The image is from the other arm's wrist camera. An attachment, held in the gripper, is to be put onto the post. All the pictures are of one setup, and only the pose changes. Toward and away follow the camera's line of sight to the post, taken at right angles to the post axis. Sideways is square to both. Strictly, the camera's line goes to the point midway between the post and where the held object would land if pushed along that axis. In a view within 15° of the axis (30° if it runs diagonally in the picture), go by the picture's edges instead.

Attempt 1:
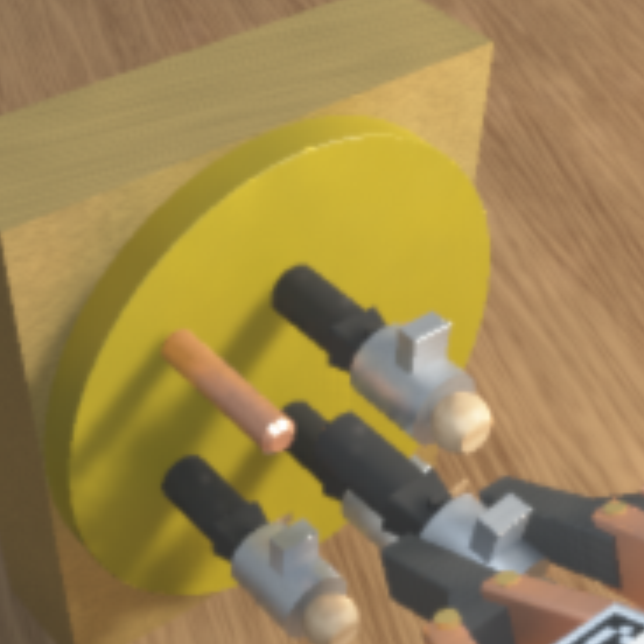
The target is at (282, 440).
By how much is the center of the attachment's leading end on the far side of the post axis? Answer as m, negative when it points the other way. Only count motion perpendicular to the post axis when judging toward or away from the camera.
+0.0100

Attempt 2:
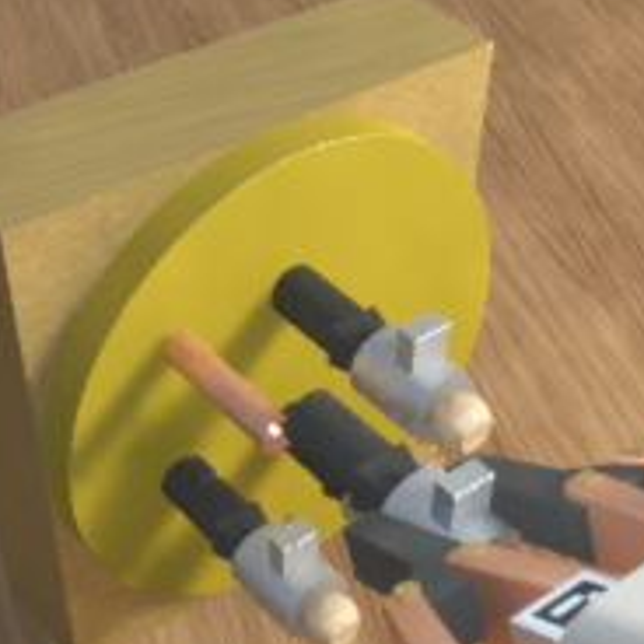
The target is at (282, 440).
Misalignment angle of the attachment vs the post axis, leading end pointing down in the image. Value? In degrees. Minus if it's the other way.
0

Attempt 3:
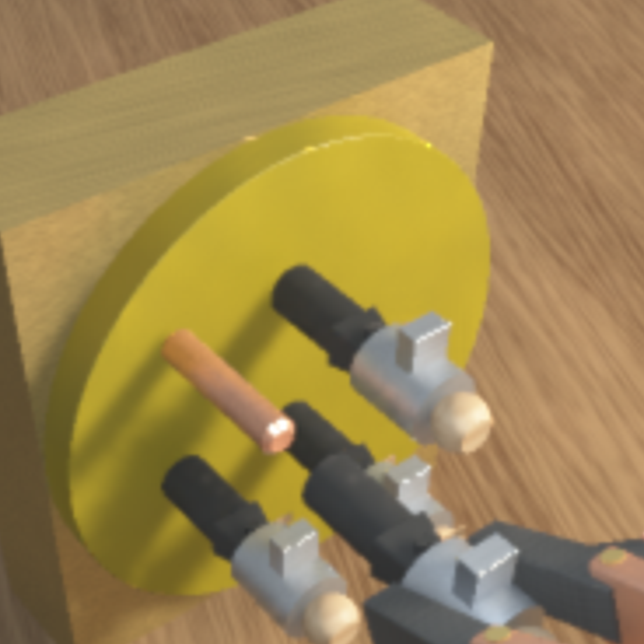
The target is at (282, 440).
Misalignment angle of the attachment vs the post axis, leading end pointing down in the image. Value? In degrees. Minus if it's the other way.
0
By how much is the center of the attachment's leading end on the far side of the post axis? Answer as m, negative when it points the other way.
0.0000

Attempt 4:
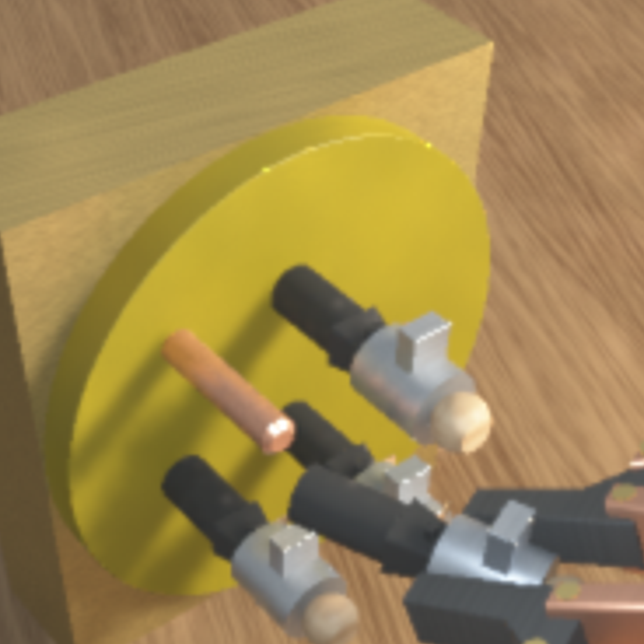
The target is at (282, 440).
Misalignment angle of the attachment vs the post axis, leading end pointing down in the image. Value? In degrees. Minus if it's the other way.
+18

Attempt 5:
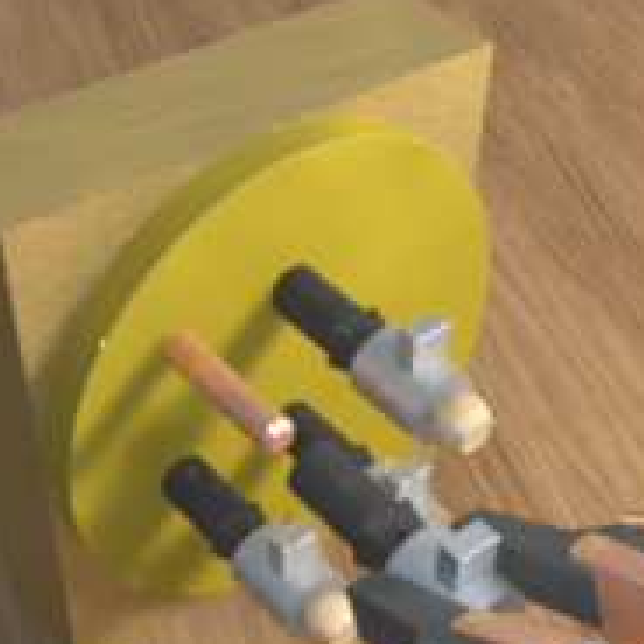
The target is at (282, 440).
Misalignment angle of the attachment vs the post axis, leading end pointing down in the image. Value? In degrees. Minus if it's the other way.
0

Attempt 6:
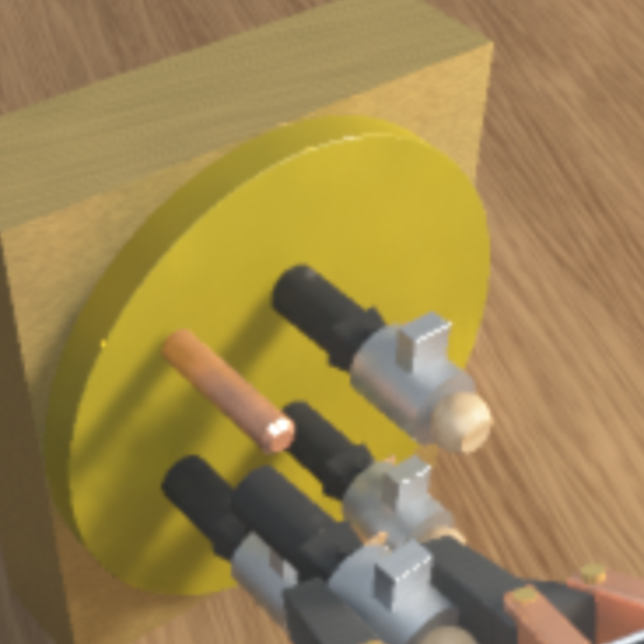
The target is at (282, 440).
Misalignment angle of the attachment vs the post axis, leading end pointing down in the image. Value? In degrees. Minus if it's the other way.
+2

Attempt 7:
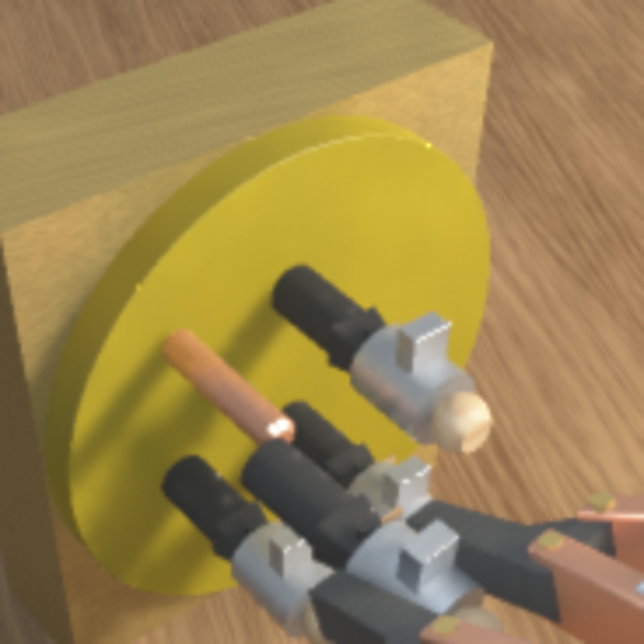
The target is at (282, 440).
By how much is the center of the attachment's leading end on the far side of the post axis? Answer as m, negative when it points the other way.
-0.0040

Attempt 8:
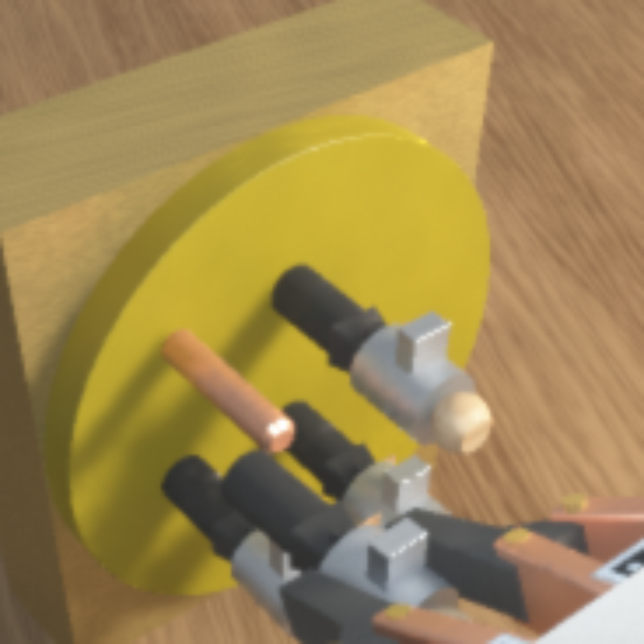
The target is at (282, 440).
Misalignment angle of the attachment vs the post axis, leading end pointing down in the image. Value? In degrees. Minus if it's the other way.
+3
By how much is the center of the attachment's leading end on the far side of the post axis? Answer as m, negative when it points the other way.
-0.0021
